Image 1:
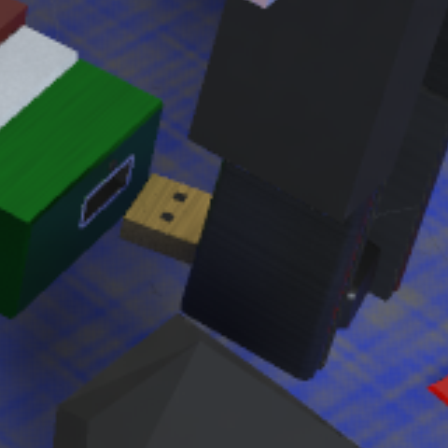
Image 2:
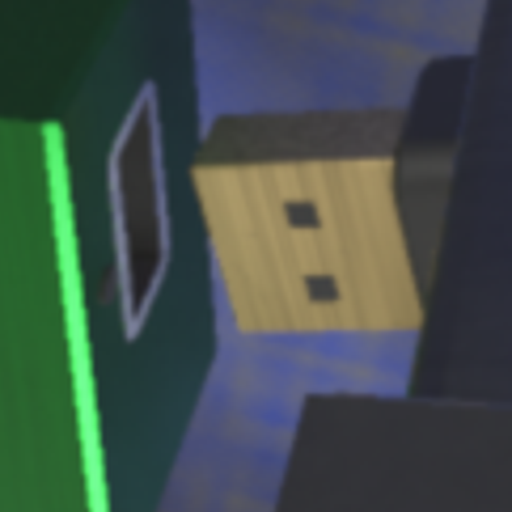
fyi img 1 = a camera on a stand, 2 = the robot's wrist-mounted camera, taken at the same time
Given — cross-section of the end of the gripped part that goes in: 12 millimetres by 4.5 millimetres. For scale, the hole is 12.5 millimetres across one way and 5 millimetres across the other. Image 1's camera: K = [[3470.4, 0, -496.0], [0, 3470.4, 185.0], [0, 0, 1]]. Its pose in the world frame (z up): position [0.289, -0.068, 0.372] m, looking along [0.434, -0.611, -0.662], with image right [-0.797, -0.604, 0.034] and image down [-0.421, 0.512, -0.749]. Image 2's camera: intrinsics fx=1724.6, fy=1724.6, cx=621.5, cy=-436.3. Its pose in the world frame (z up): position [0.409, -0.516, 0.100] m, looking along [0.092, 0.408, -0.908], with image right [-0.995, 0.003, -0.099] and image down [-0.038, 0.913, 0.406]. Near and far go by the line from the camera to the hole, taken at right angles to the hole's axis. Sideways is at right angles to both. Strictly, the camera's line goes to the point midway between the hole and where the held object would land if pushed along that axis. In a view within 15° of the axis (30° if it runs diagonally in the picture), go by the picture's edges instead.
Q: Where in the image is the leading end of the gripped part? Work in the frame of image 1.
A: [135, 205]

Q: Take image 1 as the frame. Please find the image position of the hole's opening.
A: [106, 191]

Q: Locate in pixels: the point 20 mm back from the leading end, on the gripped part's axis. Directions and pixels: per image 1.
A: [261, 251]

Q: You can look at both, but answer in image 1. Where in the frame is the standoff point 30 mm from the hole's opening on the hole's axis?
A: [280, 282]

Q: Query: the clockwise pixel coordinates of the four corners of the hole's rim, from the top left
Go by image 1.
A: [86, 199], [131, 158], [126, 183], [81, 224]

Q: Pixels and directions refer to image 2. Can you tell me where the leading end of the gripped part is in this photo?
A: [226, 224]

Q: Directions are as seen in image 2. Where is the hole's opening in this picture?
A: [140, 210]

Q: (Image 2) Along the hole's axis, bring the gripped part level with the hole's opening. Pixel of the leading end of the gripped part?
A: [138, 214]

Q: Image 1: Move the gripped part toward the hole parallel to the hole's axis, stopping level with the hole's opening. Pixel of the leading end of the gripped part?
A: [106, 190]

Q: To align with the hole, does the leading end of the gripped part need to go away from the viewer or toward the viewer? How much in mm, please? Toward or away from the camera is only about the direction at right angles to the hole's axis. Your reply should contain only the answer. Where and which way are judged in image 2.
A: 0.1 mm away

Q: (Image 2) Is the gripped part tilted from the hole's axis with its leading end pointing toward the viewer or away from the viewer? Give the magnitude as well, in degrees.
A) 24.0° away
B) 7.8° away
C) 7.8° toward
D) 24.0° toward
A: B

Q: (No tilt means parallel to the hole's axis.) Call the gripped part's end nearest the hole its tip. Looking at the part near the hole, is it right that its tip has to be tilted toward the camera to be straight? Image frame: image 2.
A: Yes

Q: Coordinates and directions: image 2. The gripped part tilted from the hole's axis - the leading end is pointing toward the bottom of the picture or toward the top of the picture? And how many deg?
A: 7.0° down

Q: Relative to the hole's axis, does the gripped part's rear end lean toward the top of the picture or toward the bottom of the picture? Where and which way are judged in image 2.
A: Up

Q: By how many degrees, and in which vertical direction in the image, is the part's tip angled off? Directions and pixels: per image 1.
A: 7.4° down
